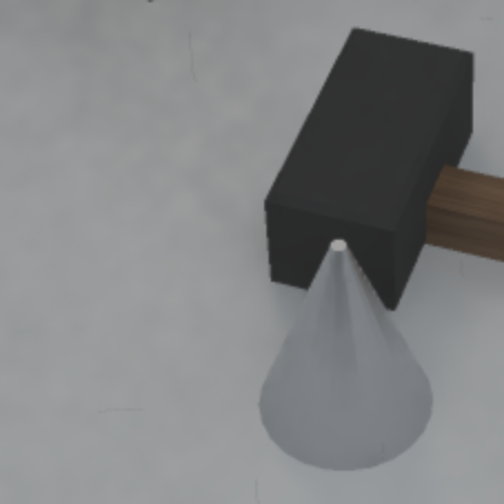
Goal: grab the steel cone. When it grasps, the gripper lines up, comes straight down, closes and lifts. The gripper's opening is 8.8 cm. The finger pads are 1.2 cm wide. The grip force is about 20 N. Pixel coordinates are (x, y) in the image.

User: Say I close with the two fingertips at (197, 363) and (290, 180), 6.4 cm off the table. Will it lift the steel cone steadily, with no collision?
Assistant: No
